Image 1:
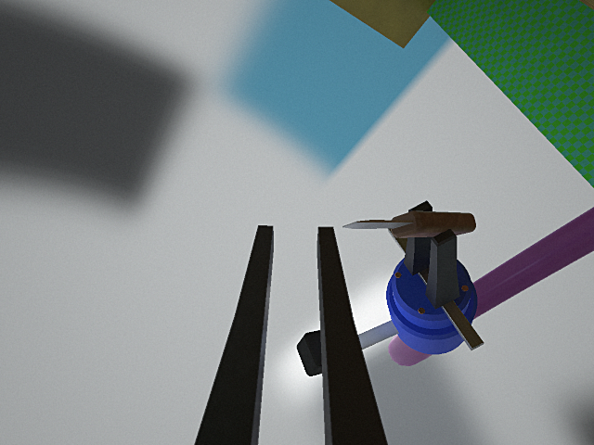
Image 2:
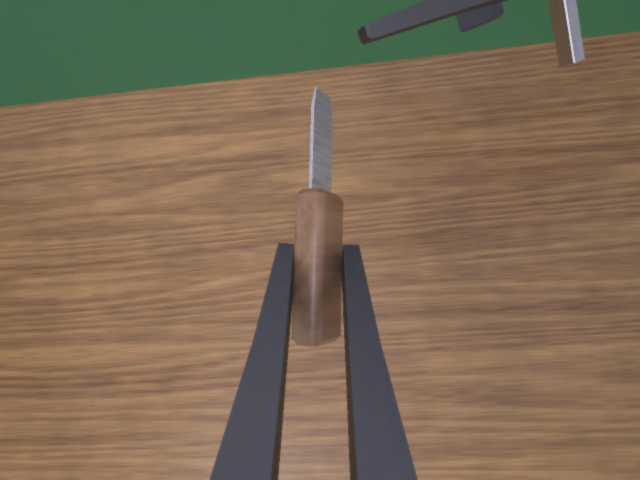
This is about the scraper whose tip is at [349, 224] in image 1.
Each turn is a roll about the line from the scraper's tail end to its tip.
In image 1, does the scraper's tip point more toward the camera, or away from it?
Toward
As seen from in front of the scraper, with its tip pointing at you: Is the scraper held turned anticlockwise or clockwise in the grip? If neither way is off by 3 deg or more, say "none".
Clockwise
